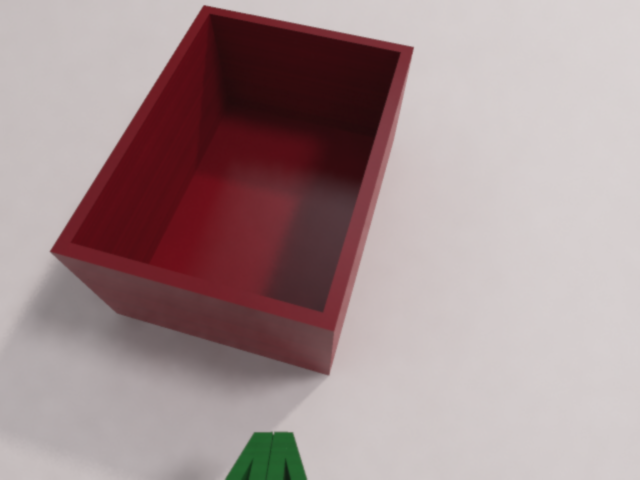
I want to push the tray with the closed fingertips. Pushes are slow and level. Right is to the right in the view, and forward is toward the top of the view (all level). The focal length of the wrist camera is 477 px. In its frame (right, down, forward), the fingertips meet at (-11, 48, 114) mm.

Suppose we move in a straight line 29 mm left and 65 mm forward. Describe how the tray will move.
It slides, and turns clockwise by about 15° (seen from above).

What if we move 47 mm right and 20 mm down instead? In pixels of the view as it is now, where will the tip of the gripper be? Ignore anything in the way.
(448, 448)

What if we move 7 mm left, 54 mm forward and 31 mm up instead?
(243, 180)
